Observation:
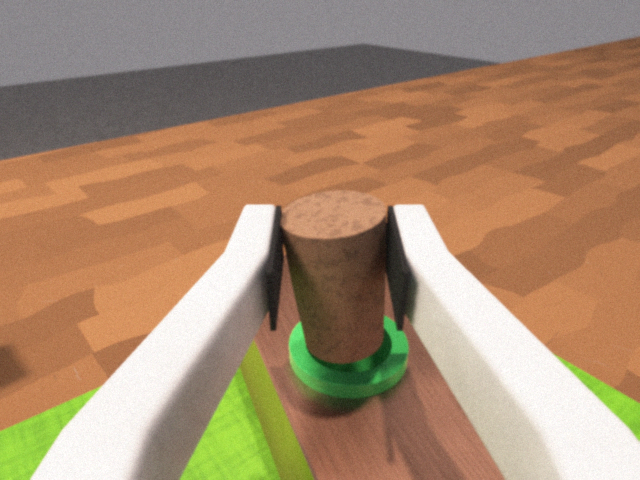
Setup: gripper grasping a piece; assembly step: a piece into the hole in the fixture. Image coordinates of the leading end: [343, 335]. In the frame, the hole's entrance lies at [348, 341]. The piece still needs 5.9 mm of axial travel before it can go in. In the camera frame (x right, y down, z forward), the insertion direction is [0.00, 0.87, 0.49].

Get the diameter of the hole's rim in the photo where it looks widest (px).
86 px
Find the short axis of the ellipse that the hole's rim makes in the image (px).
57 px
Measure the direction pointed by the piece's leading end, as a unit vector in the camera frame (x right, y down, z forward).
[0.10, 0.87, 0.48]
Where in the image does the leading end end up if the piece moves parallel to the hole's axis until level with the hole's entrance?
[343, 349]
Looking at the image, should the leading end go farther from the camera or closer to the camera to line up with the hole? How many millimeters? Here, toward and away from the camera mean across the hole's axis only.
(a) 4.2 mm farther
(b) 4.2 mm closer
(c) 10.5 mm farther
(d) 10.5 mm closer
a
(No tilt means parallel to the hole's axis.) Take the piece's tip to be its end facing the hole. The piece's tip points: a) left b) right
b
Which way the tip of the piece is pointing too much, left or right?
It points too much to the right.
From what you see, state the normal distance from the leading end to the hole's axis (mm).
4.4 mm
